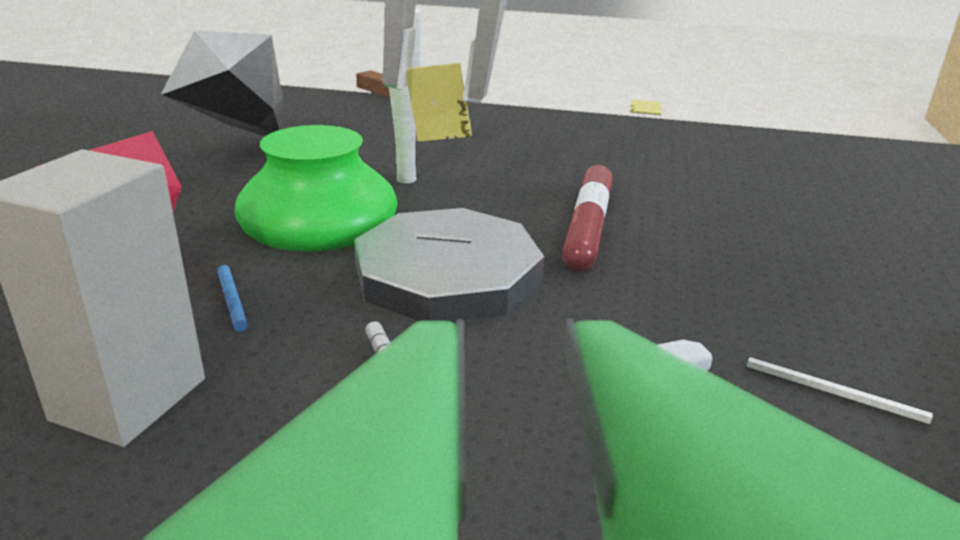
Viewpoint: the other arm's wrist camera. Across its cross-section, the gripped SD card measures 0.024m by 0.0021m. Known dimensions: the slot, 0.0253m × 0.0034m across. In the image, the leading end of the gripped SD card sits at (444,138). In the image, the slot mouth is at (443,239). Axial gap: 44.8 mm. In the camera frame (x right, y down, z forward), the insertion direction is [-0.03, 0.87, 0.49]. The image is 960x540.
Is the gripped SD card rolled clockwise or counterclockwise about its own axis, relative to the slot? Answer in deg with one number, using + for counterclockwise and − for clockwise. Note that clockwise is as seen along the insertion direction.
0

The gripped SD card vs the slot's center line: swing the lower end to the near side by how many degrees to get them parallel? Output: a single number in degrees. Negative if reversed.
-2
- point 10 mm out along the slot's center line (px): (443,219)
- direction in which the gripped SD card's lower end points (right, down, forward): [0.14, 0.87, 0.46]

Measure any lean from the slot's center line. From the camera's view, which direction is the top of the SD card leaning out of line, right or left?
Left

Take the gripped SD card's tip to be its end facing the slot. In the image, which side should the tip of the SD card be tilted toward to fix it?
Left

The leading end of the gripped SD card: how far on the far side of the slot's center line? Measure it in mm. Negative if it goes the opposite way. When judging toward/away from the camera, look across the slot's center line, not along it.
+10
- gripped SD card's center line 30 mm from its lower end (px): (433,70)
